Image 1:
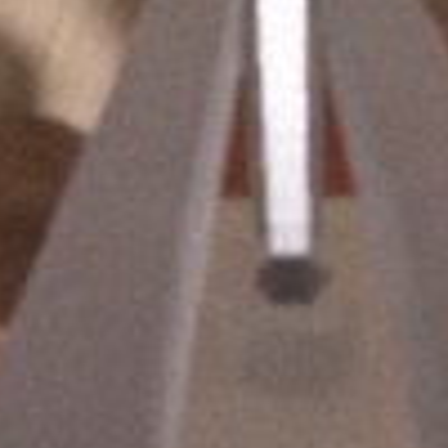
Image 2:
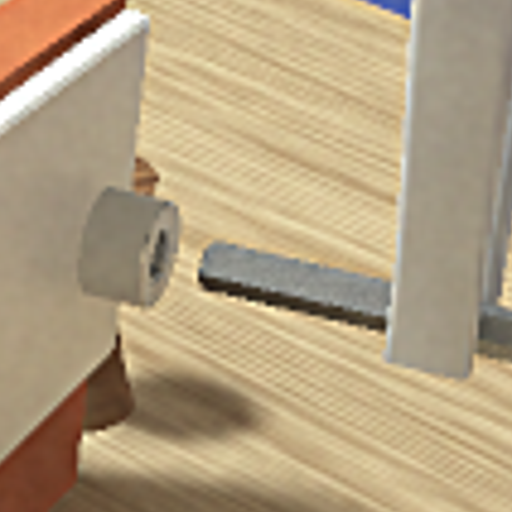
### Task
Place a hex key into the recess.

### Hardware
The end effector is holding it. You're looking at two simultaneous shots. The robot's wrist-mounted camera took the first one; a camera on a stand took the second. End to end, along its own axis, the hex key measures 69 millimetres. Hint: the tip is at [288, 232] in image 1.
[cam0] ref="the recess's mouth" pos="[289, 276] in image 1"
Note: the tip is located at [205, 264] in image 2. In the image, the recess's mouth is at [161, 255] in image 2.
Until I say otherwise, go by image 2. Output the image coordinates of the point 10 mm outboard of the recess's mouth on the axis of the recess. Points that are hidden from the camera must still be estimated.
[214, 267]

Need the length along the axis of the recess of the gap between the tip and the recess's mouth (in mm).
8.4 mm

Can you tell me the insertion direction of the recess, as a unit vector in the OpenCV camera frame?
[-0.95, -0.19, 0.26]

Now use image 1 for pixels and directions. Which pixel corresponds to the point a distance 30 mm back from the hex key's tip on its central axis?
[282, 49]

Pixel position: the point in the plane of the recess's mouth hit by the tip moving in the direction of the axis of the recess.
[290, 278]

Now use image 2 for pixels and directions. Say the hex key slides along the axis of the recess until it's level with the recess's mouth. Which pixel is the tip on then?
[161, 253]
